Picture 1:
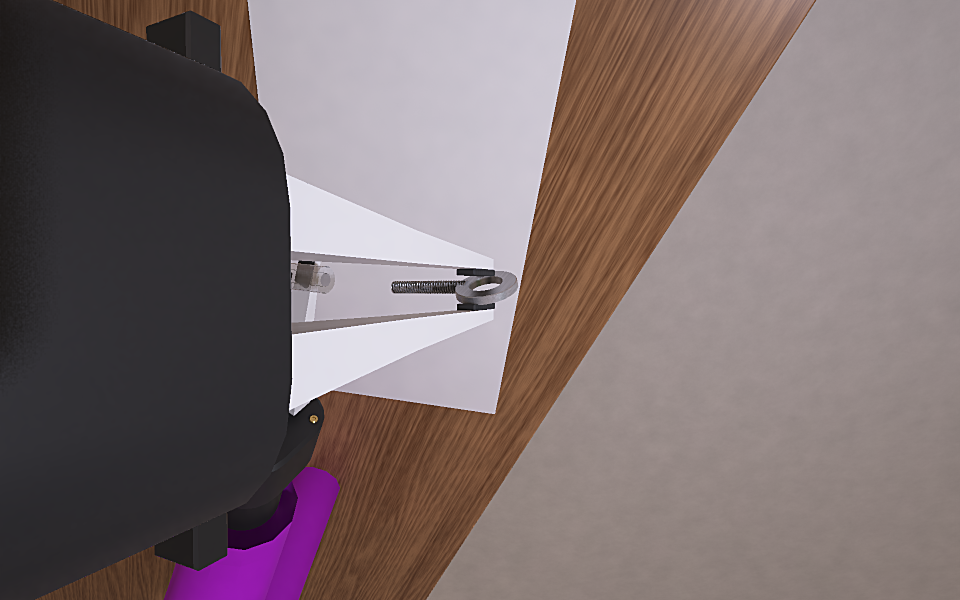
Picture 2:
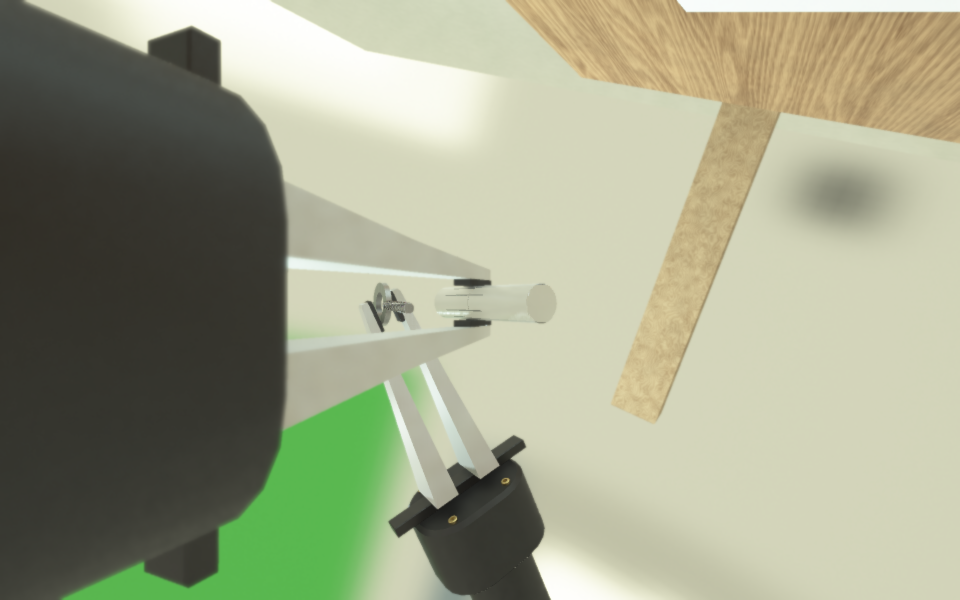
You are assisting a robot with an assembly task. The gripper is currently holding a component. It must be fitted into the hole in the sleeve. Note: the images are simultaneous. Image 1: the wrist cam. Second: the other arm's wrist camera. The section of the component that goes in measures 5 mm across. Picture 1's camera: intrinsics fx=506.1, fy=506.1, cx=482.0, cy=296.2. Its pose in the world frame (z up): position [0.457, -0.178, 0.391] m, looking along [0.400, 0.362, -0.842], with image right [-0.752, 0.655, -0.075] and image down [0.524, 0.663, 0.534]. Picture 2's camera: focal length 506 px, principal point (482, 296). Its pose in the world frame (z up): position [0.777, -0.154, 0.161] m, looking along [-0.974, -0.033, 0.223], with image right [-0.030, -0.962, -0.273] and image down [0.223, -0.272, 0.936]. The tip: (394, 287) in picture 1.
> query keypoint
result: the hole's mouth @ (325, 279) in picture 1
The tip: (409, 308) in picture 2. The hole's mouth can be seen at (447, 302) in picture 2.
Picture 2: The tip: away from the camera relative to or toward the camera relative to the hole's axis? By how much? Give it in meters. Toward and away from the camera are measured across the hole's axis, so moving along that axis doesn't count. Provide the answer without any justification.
Away, 0.0016 m

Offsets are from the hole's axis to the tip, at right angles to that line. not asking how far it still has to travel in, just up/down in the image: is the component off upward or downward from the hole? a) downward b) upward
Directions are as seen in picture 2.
a

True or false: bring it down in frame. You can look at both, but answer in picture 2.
False

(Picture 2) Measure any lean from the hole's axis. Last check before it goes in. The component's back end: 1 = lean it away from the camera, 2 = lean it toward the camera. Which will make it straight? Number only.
2

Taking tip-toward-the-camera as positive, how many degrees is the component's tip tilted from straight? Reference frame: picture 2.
4.9 degrees

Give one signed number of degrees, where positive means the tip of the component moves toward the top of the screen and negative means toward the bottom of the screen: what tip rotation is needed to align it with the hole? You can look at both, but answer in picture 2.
2.2

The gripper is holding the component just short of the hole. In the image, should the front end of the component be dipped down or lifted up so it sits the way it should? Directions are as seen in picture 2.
up
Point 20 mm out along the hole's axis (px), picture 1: (363, 284)
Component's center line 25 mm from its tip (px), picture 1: (450, 287)
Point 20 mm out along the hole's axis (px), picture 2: (424, 302)
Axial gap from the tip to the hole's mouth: 0.0375 m
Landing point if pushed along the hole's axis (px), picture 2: (451, 309)
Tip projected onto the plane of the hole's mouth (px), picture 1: (320, 279)
